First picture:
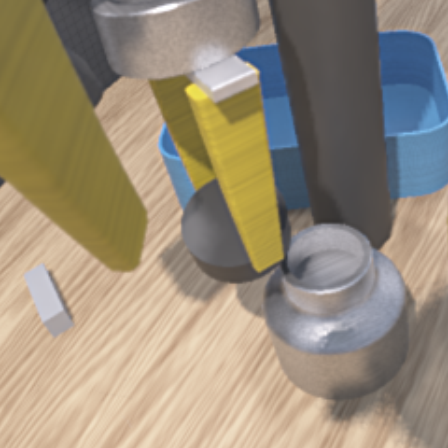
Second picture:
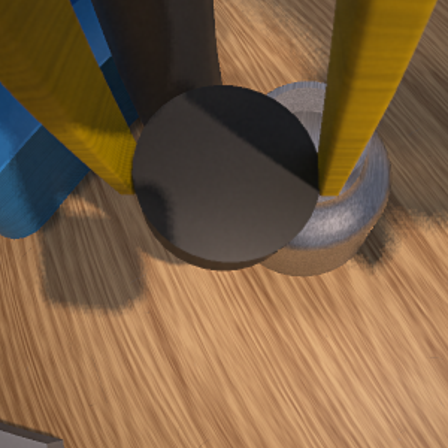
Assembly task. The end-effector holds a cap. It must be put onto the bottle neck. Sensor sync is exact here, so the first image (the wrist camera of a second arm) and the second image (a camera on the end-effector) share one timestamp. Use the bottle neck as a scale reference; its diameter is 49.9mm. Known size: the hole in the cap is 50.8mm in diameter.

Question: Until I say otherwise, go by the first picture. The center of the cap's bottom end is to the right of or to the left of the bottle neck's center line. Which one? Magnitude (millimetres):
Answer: 40.9 mm left
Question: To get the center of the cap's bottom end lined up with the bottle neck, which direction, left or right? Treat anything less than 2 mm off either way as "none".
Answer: right
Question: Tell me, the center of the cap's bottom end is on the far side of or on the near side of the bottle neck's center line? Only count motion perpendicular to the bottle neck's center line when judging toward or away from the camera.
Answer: far side
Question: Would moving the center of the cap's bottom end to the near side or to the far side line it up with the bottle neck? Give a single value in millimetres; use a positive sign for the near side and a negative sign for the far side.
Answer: 17.4
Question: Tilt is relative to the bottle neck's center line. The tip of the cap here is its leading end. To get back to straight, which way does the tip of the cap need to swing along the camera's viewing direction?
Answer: Toward the camera
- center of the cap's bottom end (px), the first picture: [240, 236]
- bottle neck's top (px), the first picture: [325, 255]
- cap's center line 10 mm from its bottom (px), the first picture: [236, 227]
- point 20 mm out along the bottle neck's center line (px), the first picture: [319, 228]
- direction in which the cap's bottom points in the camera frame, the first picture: [-0.01, 0.52, 0.86]
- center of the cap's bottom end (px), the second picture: [222, 187]
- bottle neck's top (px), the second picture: [309, 127]
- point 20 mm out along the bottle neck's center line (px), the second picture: [313, 95]
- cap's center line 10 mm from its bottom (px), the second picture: [225, 177]
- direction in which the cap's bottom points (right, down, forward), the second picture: [-0.24, 0.38, 0.89]
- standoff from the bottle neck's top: 12.4 mm
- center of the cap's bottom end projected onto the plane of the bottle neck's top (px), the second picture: [227, 202]
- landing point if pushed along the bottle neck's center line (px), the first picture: [245, 252]
